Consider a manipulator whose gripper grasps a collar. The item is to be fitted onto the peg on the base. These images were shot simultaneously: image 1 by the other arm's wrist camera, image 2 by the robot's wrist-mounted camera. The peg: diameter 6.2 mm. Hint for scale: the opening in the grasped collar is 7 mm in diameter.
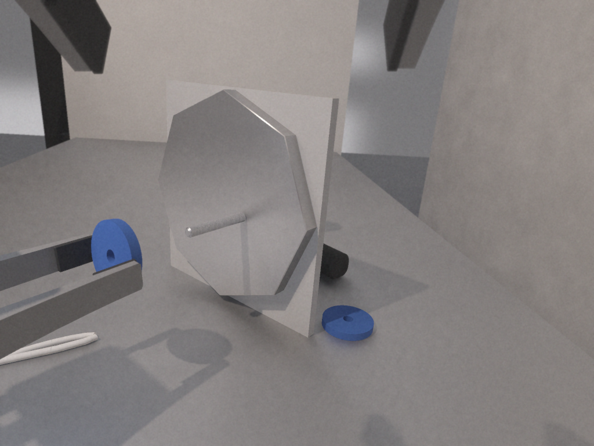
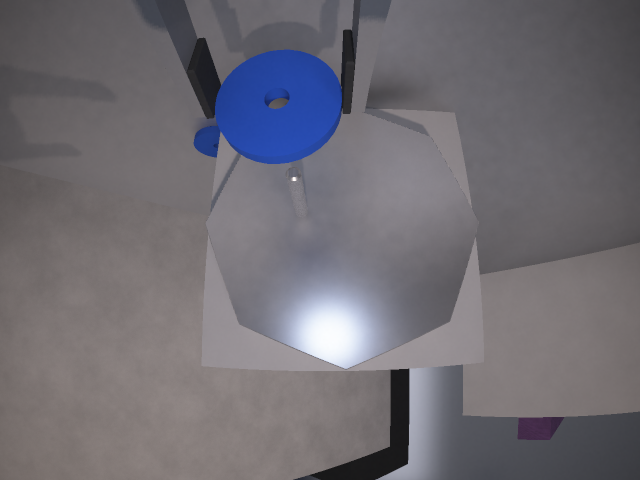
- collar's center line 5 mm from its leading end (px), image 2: (277, 99)
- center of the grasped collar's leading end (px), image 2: (279, 108)

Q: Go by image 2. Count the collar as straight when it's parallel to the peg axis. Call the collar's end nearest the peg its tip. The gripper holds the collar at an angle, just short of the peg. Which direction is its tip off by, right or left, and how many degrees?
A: Right, 3 degrees

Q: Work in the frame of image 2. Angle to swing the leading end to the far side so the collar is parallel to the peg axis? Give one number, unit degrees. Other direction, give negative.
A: -5

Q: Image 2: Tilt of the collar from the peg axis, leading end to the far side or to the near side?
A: far side
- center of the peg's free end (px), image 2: (293, 172)
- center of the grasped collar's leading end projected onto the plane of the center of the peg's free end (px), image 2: (293, 169)
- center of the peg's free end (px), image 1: (187, 232)
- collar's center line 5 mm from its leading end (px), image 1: (111, 256)
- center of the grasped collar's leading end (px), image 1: (121, 254)
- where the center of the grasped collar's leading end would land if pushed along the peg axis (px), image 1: (187, 234)
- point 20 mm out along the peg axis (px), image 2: (287, 146)
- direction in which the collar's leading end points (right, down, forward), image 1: [0.58, -0.13, 0.80]
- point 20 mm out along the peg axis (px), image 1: (156, 241)

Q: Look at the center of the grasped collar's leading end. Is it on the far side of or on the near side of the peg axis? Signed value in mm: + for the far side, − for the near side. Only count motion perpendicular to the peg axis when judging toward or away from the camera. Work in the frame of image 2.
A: 1

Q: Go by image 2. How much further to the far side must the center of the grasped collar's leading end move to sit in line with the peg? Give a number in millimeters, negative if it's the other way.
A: -1

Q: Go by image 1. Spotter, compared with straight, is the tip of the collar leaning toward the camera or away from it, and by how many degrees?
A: Away from the camera, 4°

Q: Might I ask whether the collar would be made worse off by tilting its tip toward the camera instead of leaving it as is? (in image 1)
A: No

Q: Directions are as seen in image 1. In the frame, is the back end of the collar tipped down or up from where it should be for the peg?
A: up

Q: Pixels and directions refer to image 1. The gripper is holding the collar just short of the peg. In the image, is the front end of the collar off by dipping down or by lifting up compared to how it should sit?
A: down
